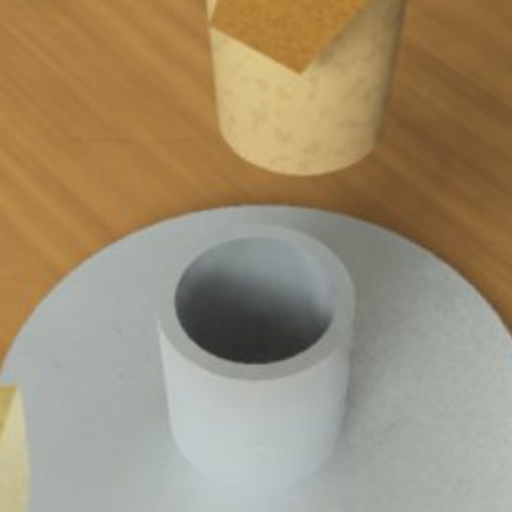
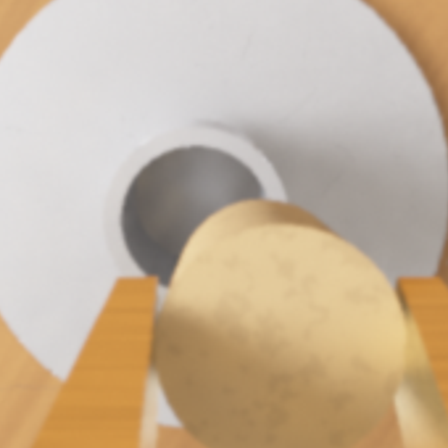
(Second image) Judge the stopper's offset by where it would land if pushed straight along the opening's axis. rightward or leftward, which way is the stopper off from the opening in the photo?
rightward
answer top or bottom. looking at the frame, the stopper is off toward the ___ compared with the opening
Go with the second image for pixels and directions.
bottom
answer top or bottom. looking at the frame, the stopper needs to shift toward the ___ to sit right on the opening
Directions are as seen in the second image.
top
